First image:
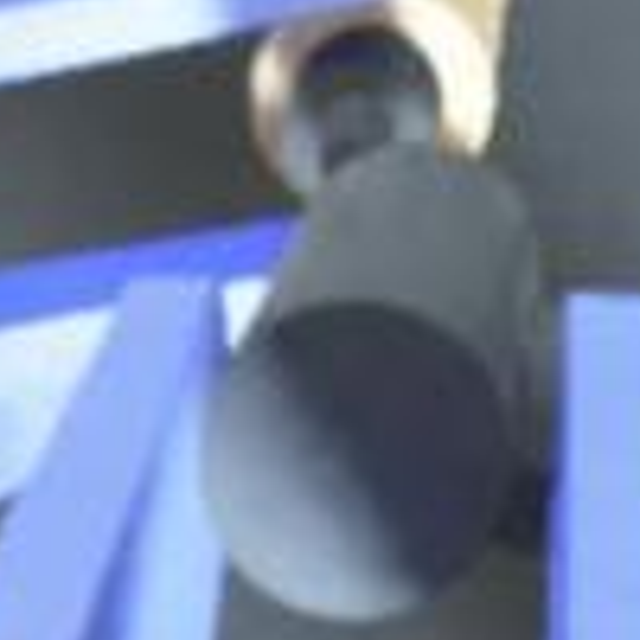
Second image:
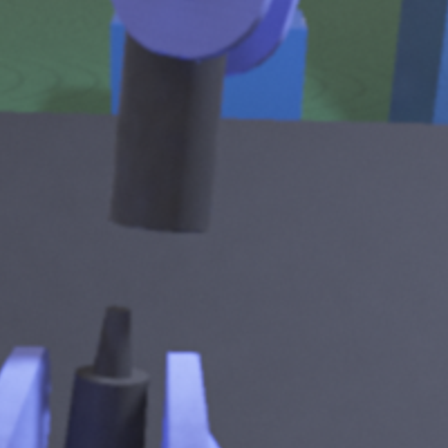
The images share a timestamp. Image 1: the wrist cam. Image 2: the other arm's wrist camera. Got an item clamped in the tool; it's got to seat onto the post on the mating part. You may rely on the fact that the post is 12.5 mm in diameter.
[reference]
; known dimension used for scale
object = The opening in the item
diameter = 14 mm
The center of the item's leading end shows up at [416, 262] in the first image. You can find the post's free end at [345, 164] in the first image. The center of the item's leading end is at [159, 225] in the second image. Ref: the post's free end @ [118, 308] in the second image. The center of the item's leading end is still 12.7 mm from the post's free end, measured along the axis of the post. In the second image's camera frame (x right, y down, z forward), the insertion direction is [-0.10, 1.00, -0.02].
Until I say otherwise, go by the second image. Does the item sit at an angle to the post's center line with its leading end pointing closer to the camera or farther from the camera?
farther
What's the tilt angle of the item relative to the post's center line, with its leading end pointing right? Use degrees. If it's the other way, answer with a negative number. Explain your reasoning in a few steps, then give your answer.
Leading end at [159, 225]
20 mm back along its center line: [170, 99]
If it were straight, that would be at [171, 99]
The difference has a component of 0.9 px left
At about 6.34 px/mm, that's 0.9 / 6.34 = 0.1 mm
Its back end leans asin(0.1 / 20) = 0° that way
Answer: 0
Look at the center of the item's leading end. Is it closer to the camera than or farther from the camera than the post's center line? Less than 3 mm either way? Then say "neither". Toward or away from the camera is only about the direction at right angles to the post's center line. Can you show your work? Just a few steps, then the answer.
The second image: leading end at [159, 225], post at [118, 308]
The first image: leading end at [416, 262], post at [345, 164]
Let g be the gap along the axis, d the offset away from the second image's camera, and s the offset to the right in the second image
s ≈ 5.0 mm
In the second image it looks 13.3 mm out along the axis: 0.98 g + 0.18 d = 13.3
In the first image it looks 6.7 mm across the axis (right is positive): 0.84 d + 0.55 s = 6.7
Solving: g = 12.7 mm, d = 4.7 mm
Answer: farther
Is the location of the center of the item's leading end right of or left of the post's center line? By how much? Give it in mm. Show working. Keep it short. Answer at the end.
Leading end at [159, 225], post at [118, 308]
Gap along the axis ≈ 12.7 mm
Pushed straight on, it lands at [151, 306]
Its miss has a component of 32.4 px right
Scale that way ≈ 6.48 px/mm
Offset = 32.4 / 6.48 = 5.0 mm
Answer: 5.0 mm right
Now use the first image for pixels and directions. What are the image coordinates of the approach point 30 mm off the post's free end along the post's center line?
[306, 271]
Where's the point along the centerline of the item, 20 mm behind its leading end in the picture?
[389, 347]
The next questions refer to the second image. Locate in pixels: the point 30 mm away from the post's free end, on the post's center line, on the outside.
[137, 112]
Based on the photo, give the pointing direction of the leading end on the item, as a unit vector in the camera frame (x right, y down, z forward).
[-0.09, 1.00, 0.01]
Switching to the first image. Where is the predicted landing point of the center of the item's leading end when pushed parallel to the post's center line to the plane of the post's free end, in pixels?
[425, 217]
